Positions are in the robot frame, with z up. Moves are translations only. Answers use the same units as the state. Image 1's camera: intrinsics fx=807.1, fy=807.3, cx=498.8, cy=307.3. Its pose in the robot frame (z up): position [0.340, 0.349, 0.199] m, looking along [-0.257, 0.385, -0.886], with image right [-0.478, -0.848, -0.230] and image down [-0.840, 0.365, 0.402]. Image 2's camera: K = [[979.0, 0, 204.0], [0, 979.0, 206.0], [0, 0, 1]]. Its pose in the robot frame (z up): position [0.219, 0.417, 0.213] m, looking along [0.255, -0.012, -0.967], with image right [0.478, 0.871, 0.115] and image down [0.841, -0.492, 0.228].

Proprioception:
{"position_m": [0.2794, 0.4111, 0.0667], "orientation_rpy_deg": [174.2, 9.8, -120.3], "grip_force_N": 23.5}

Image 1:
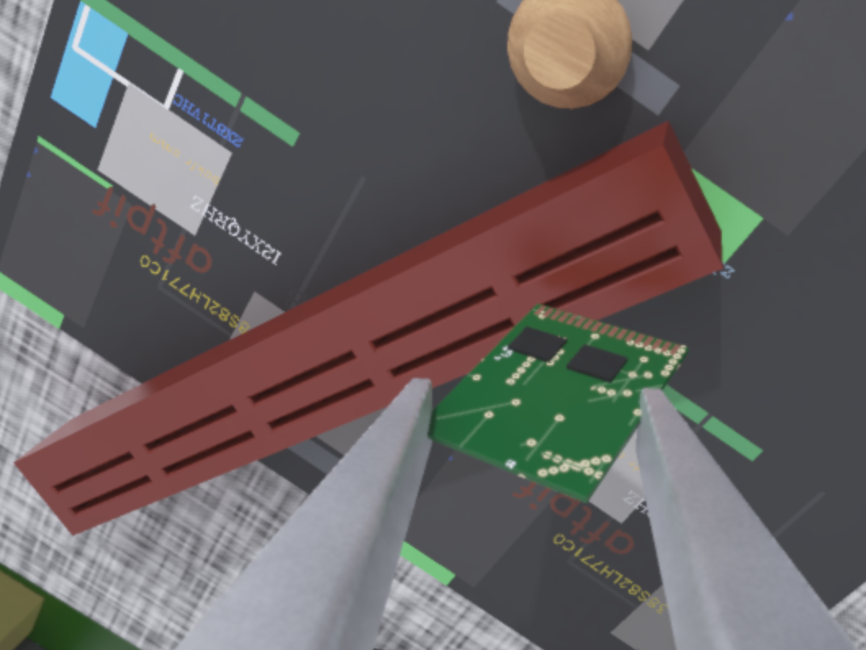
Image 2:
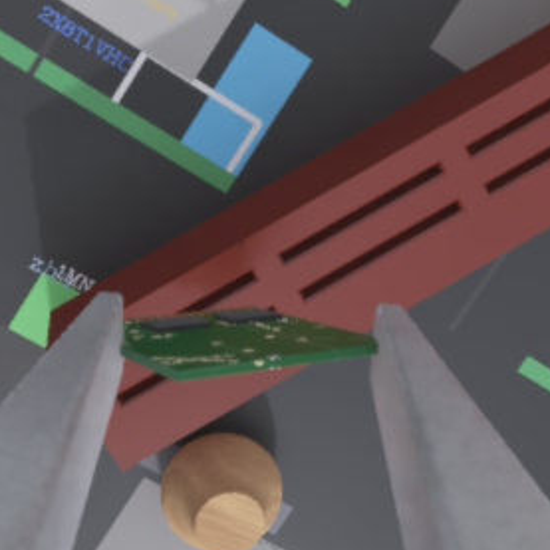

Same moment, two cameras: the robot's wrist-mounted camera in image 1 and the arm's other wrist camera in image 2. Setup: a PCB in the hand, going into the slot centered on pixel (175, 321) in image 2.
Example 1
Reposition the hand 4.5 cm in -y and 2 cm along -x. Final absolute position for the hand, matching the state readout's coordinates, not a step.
[0.2594, 0.3661, 0.0667]
